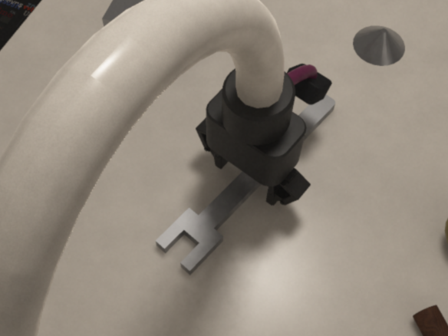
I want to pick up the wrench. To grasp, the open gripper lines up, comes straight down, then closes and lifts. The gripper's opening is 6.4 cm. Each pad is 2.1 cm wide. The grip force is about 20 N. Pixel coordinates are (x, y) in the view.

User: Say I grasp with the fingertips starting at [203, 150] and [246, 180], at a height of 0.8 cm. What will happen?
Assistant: A finger hits the wrench on the way in.
